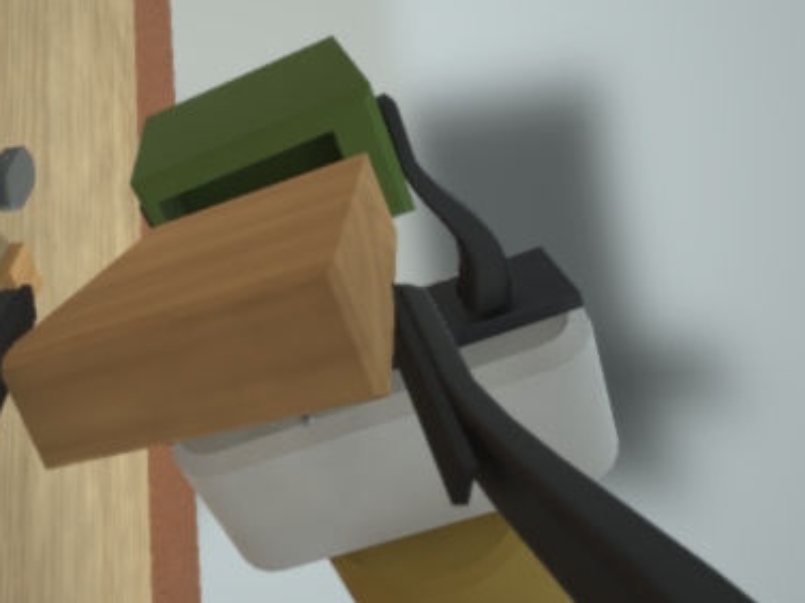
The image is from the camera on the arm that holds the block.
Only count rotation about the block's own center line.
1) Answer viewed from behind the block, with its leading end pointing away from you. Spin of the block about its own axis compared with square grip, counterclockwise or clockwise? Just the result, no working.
Counterclockwise
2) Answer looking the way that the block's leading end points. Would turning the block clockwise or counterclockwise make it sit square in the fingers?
Clockwise
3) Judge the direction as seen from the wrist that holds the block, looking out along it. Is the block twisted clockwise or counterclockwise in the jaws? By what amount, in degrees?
Counterclockwise, 23°
